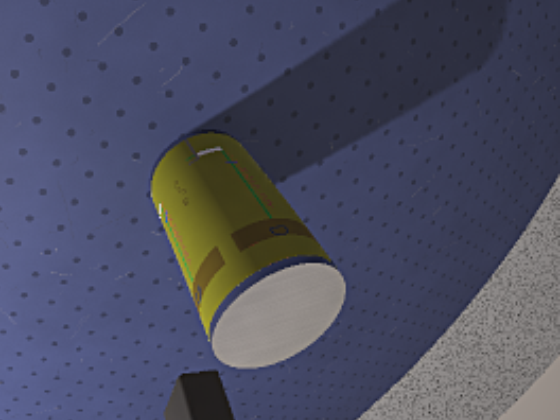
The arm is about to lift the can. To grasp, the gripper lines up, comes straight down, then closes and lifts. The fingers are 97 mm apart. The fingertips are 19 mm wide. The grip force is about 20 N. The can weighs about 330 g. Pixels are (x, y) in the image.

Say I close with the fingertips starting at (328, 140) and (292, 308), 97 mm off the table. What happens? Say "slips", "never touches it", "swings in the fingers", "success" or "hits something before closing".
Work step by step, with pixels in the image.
Way in: a finger hits the can at (294, 349).
Answer: hits something before closing
